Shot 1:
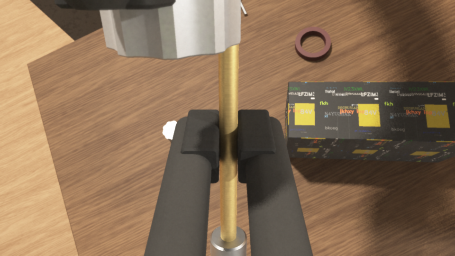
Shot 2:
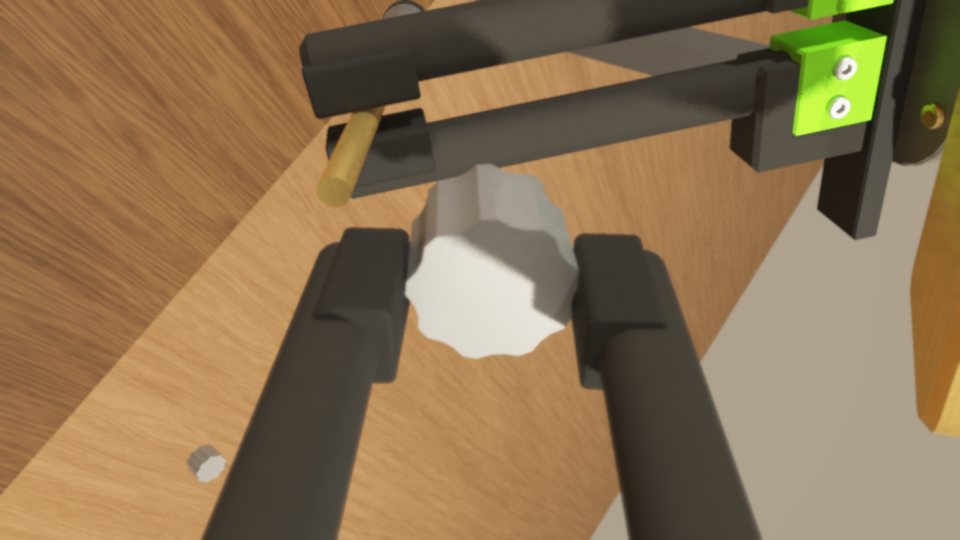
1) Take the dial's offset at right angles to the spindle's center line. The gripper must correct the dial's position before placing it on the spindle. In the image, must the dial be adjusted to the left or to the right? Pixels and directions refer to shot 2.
To the left
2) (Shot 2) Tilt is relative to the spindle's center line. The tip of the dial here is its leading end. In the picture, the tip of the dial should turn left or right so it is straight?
right
